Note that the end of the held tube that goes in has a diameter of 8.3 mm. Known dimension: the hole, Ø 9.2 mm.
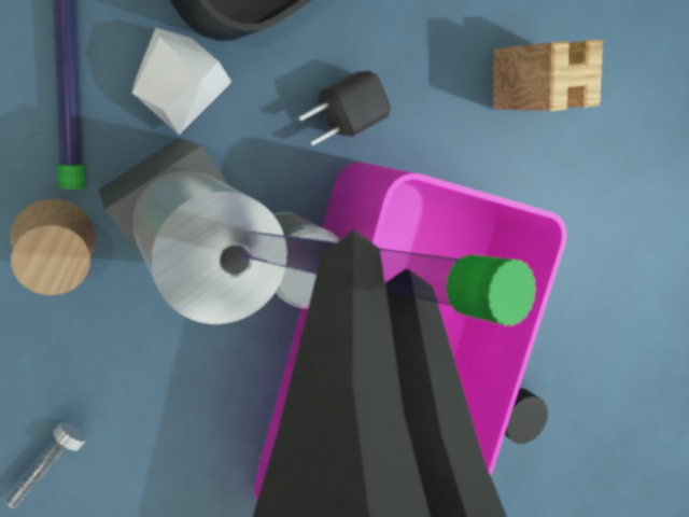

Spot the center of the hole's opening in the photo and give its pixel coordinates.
(235, 260)

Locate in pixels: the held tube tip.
(250, 244)

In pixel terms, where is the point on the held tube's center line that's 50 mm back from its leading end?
(341, 261)

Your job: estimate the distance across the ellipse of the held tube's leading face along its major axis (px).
26 px

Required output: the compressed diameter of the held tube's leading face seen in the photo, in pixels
24 px

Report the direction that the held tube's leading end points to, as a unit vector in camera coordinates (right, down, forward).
[-0.53, -0.09, 0.84]

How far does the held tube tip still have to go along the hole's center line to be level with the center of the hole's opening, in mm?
3 mm

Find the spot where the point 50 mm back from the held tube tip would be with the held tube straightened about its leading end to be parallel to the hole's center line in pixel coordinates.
(309, 292)

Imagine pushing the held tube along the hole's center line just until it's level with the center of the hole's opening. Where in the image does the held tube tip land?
(247, 242)

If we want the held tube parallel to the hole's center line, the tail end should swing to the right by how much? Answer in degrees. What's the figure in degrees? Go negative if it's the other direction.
-9.3

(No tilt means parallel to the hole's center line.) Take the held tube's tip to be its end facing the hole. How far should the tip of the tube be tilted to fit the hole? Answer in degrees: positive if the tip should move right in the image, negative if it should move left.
+9.3°

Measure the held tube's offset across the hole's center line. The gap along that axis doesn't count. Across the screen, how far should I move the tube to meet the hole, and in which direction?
4 mm to the left

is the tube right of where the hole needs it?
yes

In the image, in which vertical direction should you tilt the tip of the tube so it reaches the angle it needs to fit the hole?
Up

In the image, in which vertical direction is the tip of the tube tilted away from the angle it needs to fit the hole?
Down

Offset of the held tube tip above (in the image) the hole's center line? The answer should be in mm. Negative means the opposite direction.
5

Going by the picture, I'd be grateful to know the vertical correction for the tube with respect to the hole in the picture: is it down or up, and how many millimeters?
Down, 5 mm
